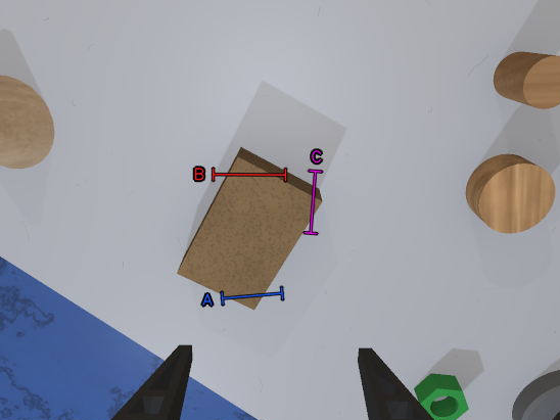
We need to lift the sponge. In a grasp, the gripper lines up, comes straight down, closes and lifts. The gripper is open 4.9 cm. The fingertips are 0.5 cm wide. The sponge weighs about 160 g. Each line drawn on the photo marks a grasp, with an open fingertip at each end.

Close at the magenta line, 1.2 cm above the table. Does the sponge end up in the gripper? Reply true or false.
false
